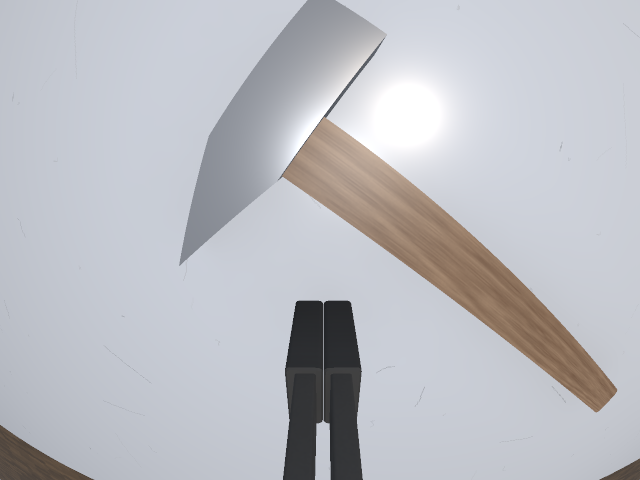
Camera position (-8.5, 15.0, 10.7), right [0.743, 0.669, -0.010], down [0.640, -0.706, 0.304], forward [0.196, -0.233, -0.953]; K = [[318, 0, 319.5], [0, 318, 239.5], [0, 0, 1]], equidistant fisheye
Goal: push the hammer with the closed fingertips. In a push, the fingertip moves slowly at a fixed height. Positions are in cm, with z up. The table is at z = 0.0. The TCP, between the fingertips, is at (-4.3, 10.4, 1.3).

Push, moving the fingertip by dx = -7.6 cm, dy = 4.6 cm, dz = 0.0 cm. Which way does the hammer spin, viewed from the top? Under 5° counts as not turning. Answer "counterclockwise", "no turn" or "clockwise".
clockwise
